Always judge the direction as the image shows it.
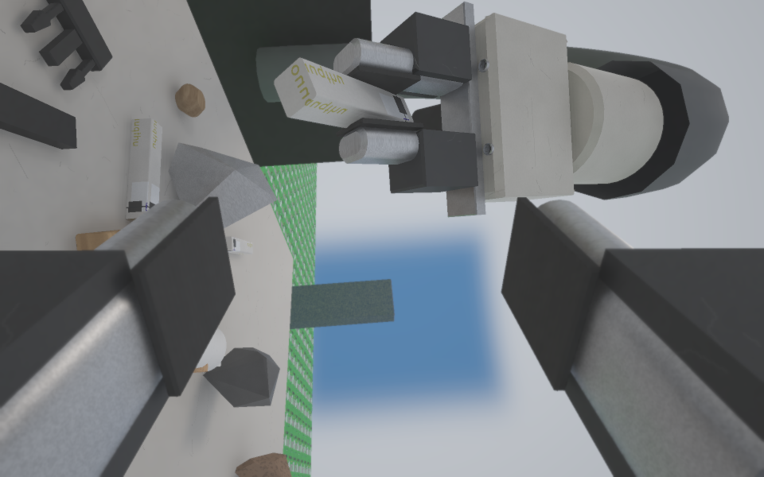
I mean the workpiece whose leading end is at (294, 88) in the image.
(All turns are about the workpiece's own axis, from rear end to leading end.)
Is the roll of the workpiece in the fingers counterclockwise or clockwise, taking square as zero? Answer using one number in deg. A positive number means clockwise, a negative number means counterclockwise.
-19

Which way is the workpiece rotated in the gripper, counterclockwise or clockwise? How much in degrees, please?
Counterclockwise, 19 degrees
